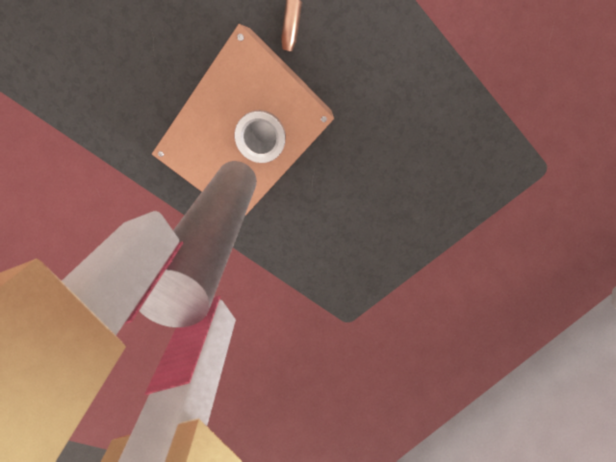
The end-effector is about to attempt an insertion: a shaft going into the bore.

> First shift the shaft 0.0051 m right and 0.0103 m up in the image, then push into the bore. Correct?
Yes. It's already straight, so go ahead.

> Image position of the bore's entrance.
(259, 138)

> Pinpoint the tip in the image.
(237, 180)

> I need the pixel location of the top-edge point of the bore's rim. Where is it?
(258, 121)

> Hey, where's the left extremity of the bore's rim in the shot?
(243, 138)

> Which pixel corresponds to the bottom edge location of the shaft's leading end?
(239, 198)

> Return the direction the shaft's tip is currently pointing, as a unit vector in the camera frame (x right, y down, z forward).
[0.00, -0.50, 0.87]

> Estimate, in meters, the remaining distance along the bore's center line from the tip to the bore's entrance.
Can't tell exactly at this size: roughly 0.0580 to 0.0840 m. A closer look would help.

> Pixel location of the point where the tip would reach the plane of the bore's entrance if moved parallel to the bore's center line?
(254, 151)

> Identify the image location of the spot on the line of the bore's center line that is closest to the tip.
(243, 163)
